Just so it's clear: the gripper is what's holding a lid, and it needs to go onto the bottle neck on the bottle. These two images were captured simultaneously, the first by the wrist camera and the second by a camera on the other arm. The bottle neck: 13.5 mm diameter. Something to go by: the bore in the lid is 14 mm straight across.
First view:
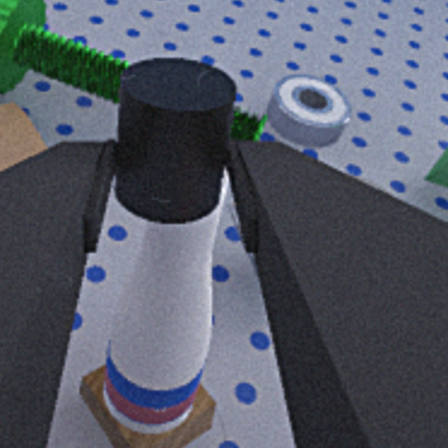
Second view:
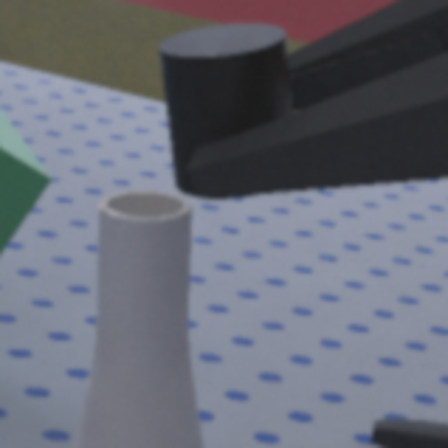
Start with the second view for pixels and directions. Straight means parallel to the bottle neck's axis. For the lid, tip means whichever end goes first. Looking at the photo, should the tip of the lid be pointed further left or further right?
It should be pointed further left.
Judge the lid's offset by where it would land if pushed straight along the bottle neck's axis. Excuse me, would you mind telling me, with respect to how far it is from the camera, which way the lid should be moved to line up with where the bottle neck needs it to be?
Farther from the camera
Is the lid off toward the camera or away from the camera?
toward the camera
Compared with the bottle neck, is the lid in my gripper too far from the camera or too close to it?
It's too close to the camera.
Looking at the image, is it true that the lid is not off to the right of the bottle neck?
No
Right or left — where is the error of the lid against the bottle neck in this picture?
Right
